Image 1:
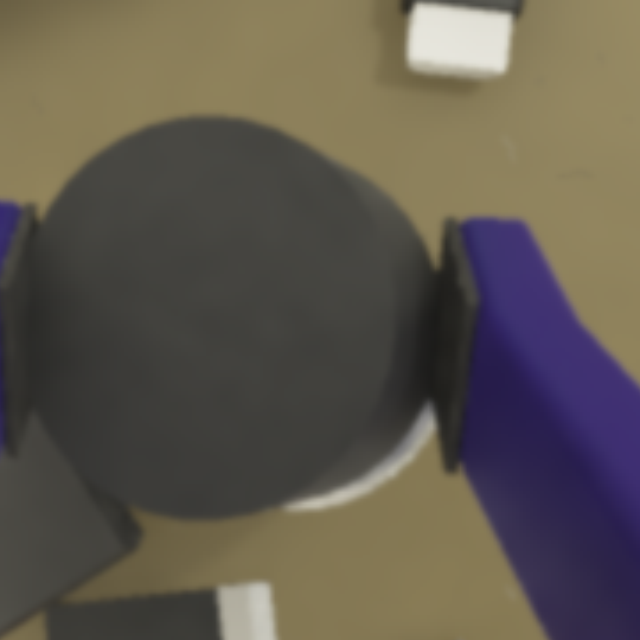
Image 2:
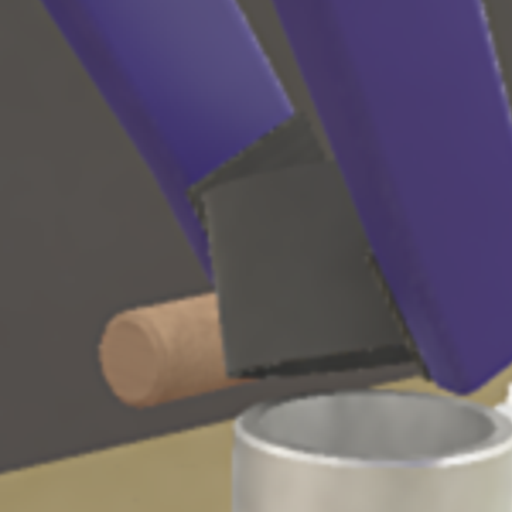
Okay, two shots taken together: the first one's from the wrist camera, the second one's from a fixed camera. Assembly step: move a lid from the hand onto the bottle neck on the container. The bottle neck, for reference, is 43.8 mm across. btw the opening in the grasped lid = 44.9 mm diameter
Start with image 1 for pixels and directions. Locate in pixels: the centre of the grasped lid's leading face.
[270, 326]
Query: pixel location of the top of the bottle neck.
[299, 350]
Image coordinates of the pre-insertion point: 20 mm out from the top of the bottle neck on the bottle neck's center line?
[306, 352]
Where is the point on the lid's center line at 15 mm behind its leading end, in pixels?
[233, 321]
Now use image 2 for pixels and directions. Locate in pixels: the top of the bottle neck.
[377, 423]
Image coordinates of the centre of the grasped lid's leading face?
[381, 357]
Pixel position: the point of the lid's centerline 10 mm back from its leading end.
[372, 292]
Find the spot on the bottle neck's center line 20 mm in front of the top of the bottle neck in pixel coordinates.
[381, 294]
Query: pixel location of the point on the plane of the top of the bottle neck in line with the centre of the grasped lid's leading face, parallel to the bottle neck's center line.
[379, 414]
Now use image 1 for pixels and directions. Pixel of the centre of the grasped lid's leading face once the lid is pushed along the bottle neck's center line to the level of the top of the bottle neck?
[268, 327]
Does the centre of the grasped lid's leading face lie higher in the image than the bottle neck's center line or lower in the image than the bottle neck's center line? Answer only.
Higher
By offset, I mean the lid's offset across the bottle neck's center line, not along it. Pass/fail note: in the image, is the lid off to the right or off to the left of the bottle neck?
Off to the left
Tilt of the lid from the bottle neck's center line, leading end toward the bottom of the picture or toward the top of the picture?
Down
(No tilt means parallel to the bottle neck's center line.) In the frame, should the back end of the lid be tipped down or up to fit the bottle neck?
down
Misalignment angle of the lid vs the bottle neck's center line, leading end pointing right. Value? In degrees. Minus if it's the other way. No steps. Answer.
19
